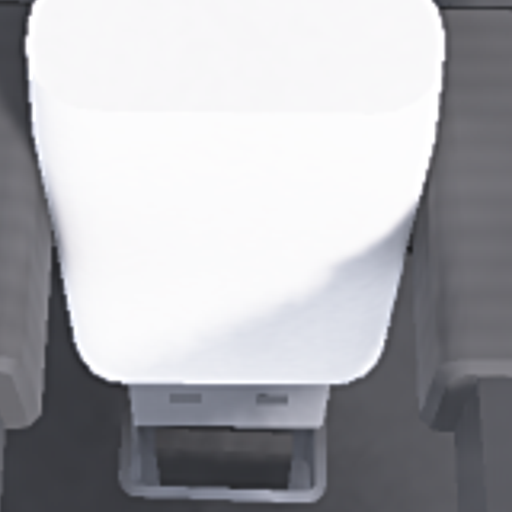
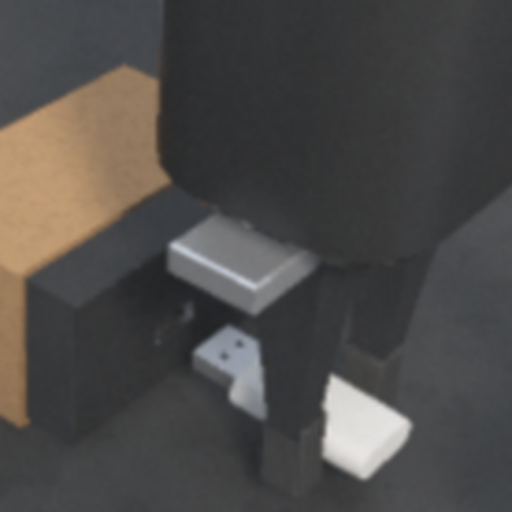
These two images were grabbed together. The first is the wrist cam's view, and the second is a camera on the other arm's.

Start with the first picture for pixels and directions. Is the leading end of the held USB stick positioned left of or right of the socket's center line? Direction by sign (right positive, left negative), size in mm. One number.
0.3
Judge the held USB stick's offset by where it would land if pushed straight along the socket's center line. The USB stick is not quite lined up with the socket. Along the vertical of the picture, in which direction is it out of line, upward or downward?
Upward
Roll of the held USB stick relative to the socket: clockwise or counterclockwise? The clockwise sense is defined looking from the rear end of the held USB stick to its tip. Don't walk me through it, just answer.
counterclockwise
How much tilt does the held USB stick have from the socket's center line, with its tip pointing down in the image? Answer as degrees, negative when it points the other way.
2
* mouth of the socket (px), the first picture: (223, 450)
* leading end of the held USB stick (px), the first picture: (228, 392)
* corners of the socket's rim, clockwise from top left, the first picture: (134, 410), (316, 417), (314, 492), (129, 485)
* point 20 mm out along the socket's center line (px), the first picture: (223, 364)
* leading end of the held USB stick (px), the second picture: (210, 345)
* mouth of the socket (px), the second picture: (174, 321)
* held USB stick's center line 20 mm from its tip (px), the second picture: (284, 390)
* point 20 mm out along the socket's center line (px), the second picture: (248, 361)
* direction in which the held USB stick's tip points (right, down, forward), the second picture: [-0.76, -0.47, 0.44]
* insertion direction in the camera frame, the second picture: [-0.77, -0.44, 0.46]
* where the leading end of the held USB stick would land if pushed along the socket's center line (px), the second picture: (173, 326)
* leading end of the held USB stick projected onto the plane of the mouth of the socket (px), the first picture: (228, 434)
